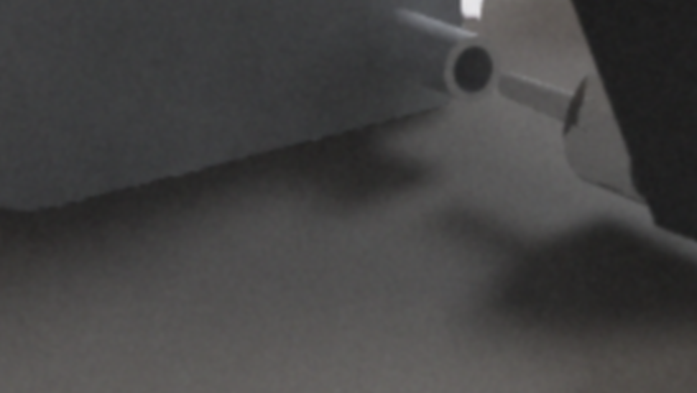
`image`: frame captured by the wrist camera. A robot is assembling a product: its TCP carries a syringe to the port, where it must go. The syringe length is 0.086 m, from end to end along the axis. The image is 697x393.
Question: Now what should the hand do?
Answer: It's lined up and straight, so slide it straight in.
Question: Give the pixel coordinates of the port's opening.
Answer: (473, 69)
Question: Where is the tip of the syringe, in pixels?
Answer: (507, 84)
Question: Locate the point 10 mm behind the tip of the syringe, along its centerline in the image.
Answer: (569, 107)
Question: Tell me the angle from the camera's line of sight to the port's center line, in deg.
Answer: 43
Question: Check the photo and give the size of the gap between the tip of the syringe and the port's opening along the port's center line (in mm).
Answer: 5.8
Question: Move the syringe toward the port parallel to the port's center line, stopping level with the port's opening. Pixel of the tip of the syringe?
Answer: (473, 71)
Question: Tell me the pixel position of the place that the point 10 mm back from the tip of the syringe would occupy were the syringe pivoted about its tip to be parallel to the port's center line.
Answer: (569, 107)
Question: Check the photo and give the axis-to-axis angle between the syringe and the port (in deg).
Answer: 0
